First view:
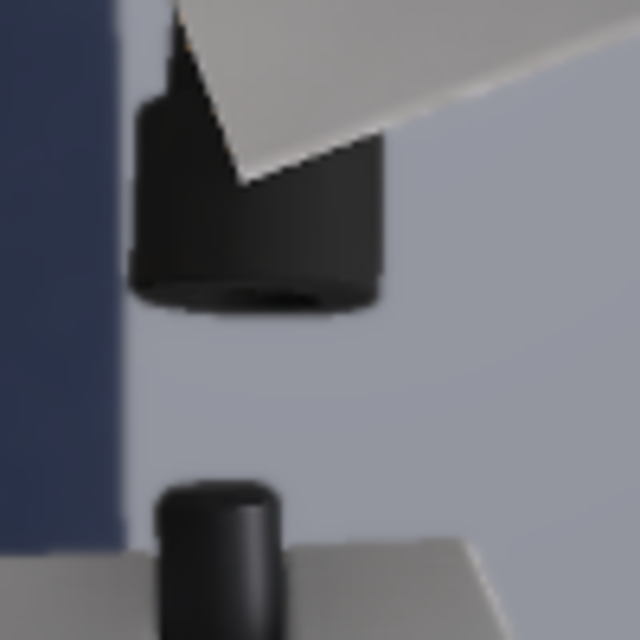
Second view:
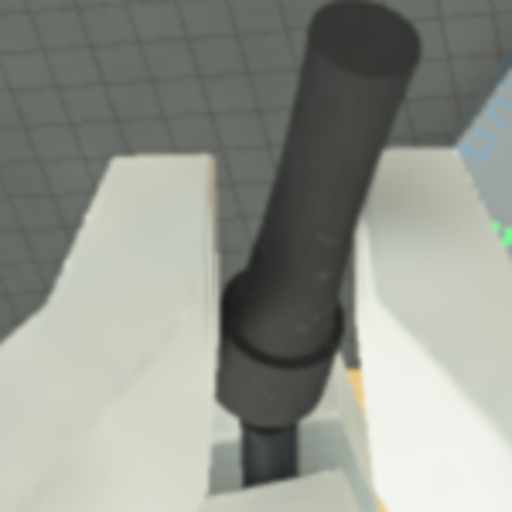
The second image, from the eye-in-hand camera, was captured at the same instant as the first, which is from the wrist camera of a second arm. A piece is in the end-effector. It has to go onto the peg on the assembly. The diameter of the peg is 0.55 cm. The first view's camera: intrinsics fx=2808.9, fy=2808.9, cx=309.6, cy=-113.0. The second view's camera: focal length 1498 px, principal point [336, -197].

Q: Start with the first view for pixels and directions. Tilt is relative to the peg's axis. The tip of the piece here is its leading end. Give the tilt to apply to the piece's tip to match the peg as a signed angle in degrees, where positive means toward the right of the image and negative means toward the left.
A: +4°
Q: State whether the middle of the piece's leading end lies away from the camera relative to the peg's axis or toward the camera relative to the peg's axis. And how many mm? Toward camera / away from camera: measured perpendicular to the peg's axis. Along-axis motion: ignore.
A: toward, 0.2 mm
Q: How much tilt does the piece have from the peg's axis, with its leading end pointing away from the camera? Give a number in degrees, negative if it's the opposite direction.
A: -12
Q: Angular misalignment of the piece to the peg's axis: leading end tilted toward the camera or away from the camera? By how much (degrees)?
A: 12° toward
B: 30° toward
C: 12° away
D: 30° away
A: A
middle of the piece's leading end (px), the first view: [254, 300]
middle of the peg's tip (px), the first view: [217, 486]
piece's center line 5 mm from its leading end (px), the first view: [258, 186]
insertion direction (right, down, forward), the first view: [0.04, 1.00, -0.09]
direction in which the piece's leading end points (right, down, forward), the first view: [-0.03, 0.96, -0.29]
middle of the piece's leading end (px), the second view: [264, 373]
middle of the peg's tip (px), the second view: [269, 415]
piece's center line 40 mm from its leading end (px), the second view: [365, 39]
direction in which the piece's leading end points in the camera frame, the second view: [-0.21, 0.82, 0.53]
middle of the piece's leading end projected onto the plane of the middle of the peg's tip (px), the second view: [266, 433]
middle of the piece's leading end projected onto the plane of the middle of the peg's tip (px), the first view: [261, 485]
